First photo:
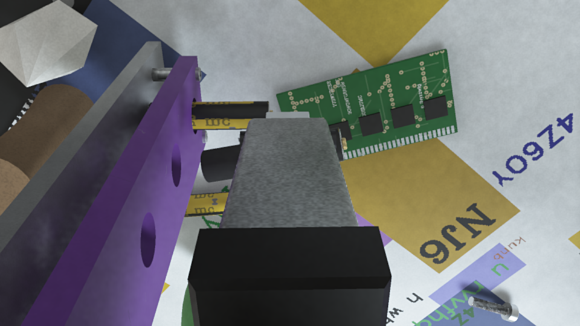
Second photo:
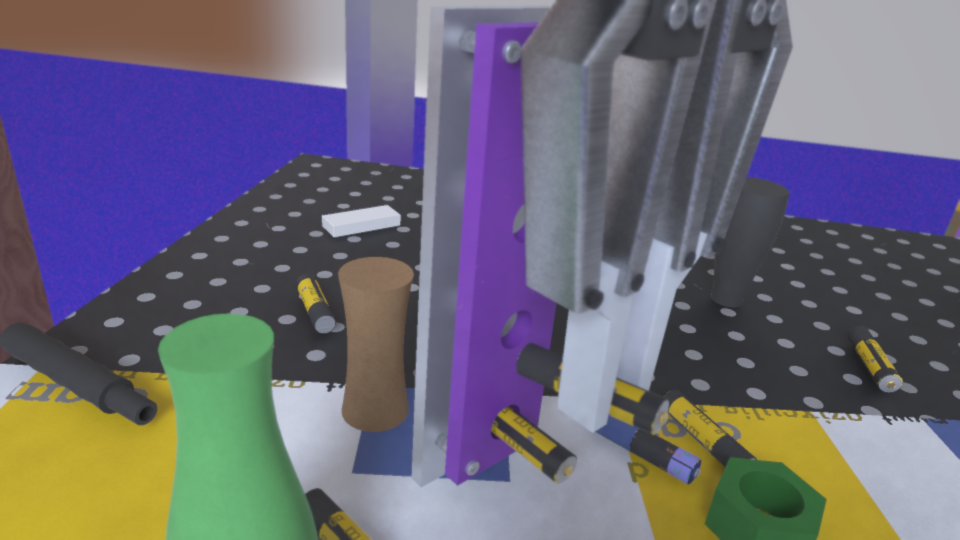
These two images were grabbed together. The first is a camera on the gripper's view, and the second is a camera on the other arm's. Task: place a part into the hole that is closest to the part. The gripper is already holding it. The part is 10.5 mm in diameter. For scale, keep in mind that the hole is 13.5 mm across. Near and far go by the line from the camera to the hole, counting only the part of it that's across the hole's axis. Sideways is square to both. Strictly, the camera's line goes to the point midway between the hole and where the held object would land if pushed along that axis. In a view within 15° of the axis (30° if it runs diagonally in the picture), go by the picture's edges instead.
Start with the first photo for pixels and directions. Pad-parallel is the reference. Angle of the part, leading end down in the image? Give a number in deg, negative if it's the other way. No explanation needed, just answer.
11
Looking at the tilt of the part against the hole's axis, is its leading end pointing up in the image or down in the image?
down
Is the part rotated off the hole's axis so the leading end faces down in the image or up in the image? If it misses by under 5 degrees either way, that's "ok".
down
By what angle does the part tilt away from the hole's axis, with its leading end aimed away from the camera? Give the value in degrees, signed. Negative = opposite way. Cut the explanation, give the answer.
8
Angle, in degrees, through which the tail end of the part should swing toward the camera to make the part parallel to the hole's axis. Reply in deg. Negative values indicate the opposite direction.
-8
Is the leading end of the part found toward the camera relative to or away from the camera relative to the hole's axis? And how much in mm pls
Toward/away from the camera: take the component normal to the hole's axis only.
away, 6.0 mm
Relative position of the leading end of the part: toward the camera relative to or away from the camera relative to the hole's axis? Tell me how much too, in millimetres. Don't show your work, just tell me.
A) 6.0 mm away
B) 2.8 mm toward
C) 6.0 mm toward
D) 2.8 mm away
A
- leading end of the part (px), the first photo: (205, 166)
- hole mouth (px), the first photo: (176, 165)
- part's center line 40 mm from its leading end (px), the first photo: (329, 146)
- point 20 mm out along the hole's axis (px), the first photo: (241, 164)
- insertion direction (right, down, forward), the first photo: [-1.00, 0.01, 0.00]
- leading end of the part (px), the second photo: (525, 358)
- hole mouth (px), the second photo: (516, 329)
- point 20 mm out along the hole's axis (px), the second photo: (564, 360)
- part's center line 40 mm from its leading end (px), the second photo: (647, 411)
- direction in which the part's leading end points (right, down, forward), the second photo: [-0.80, -0.29, 0.53]
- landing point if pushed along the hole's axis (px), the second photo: (507, 346)
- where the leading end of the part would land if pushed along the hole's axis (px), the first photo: (180, 166)
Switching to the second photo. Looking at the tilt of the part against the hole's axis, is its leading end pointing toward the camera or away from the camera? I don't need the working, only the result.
toward
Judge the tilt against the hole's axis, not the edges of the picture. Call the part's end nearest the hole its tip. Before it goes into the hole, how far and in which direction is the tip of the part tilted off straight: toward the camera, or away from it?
7° toward the camera
